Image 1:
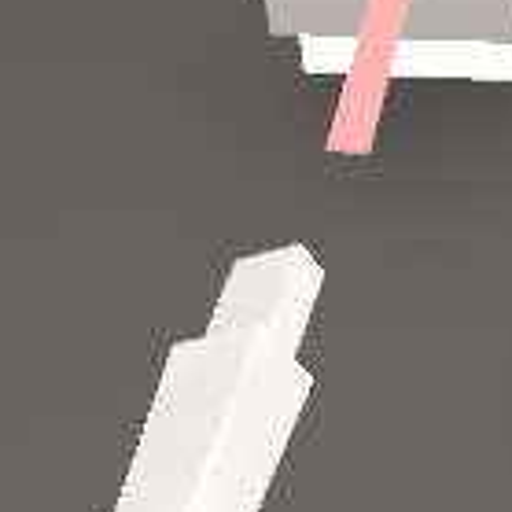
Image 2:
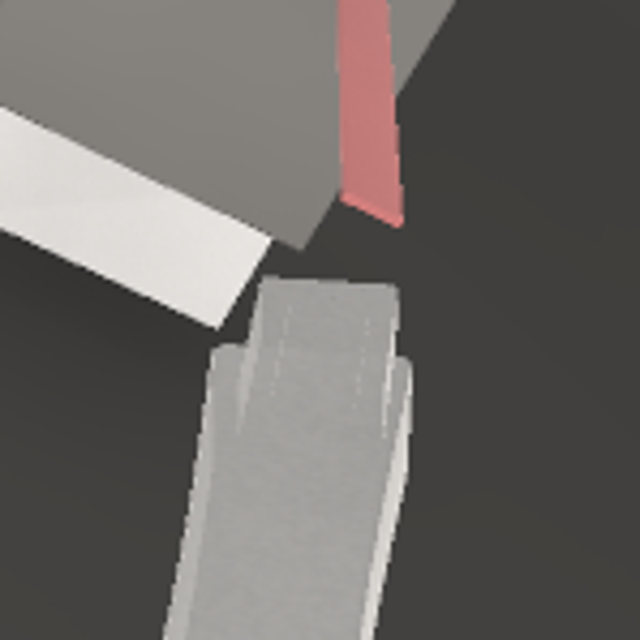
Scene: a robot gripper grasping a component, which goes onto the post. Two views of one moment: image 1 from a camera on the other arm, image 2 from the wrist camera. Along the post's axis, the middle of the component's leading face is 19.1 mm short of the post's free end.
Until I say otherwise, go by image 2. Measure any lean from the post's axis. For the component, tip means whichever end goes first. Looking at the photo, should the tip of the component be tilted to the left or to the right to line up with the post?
To the left.
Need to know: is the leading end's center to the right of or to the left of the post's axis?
Left
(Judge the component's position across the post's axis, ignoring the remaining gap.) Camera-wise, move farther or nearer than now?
Farther
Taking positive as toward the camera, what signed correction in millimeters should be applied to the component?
-2.1 mm
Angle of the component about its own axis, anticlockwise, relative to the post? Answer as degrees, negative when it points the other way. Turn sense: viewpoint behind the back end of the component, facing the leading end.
28
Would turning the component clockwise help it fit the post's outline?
Yes.
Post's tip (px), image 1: [347, 149]
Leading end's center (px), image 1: [280, 265]
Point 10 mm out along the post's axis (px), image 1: [331, 209]
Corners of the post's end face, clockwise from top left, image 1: [326, 146], [368, 148], [369, 153], [326, 151]
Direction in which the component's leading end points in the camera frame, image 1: [0.19, -0.62, 0.76]
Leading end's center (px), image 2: [329, 311]
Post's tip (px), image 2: [372, 210]
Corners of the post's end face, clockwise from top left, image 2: [345, 191], [404, 220], [398, 228], [340, 199]
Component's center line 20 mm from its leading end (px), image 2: [300, 468]
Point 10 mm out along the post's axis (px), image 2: [375, 272]
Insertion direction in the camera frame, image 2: [0.03, -0.58, 0.81]
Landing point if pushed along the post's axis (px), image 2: [327, 187]
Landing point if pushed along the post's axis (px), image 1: [315, 147]
